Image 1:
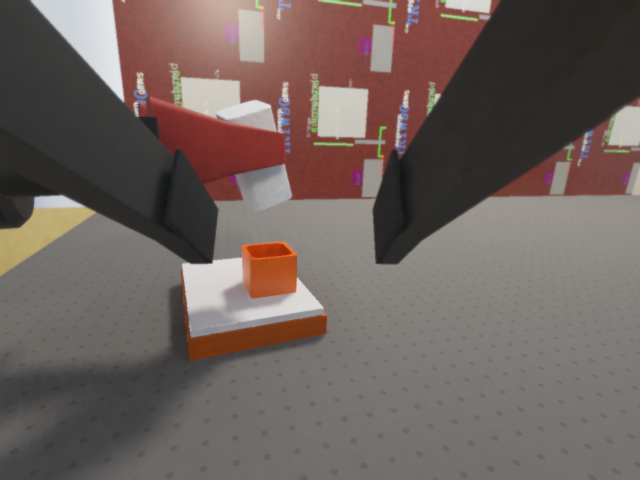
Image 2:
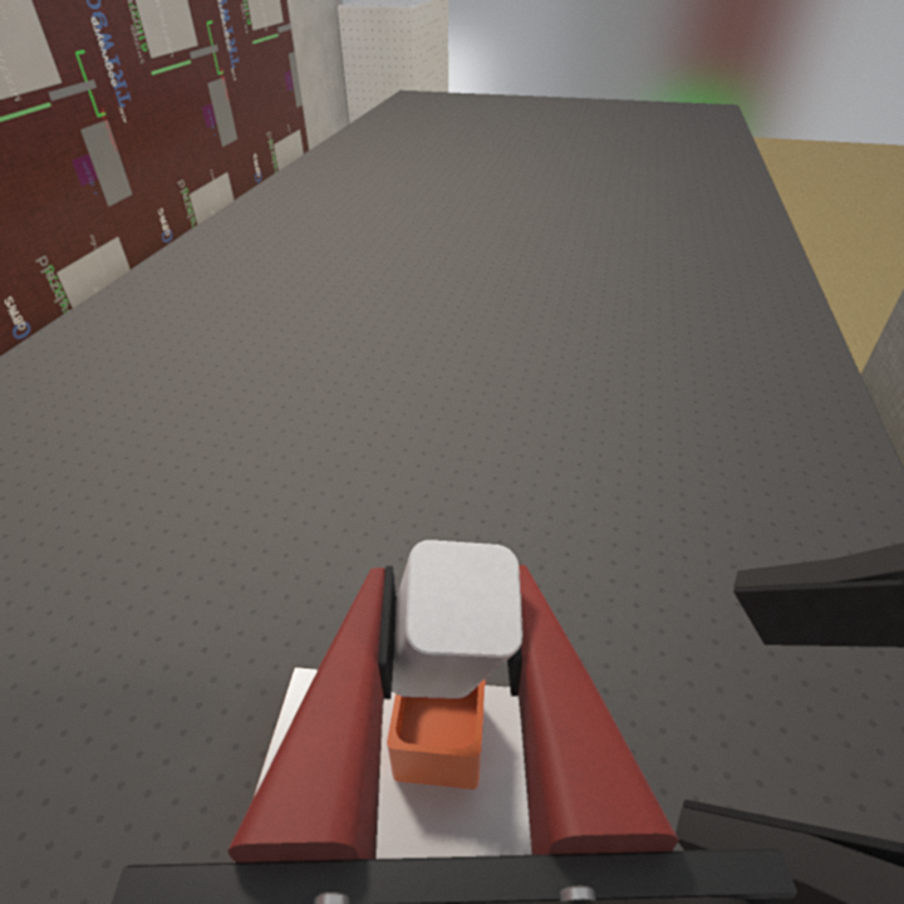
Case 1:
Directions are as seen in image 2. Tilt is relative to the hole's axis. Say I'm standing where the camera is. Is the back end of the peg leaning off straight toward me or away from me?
Toward

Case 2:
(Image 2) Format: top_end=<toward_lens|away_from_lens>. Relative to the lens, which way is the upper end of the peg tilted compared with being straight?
top_end=toward_lens

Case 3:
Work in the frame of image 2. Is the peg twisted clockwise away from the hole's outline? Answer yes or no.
No

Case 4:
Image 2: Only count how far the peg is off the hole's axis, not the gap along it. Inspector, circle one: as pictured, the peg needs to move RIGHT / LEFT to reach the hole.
Right

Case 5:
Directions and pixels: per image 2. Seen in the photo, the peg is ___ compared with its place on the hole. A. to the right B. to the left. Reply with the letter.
B

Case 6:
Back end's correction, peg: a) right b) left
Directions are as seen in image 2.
b

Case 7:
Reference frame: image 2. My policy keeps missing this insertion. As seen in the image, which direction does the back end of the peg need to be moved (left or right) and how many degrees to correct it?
Left, 9 degrees
